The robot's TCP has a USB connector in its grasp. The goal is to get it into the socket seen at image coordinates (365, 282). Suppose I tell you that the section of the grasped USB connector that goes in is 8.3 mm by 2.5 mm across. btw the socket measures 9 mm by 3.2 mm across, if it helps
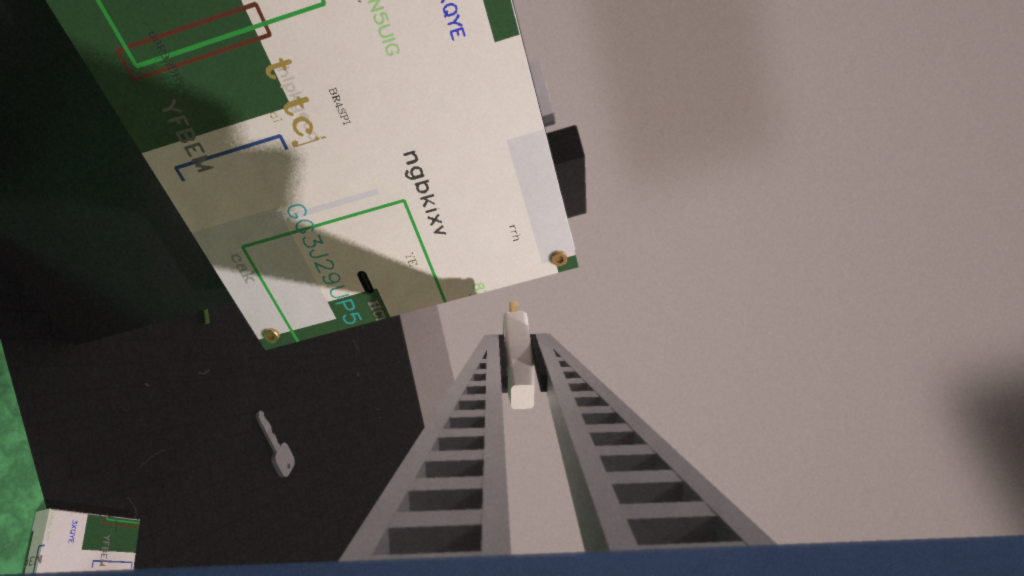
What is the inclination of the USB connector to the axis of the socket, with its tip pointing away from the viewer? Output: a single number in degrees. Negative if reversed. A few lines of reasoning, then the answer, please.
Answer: If it were straight, the USB connector would be seen about 32° from end-on
It's seen about 39° from end-on
Its back end leans 39 - 32 = 7° away from the viewer, so its tip points toward the viewer
Answer: -7

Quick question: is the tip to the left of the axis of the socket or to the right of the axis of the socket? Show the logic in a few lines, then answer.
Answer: Tip at x=513, y=310, socket at x=365, y=282
Gap along the axis ≈ 16.5 mm
Pushed straight in, it lands at x=511, y=284
Its miss has a component of 144.7 px to the right
Scale that way ≈ 2.98 px/mm
Offset = 144.7 / 2.98 = 48.6 mm
Answer: right

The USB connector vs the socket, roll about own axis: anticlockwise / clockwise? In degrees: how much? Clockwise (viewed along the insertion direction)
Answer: 16° clockwise

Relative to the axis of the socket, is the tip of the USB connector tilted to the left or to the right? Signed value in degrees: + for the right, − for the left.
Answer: -3

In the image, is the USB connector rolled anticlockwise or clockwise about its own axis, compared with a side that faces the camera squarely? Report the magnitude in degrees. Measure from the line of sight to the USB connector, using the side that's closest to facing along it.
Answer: 5° clockwise

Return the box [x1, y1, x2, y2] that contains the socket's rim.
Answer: [357, 270, 373, 293]

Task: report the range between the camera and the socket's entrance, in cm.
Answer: 19.8 cm

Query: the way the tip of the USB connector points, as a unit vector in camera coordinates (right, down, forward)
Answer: [-0.07, -0.60, 0.80]
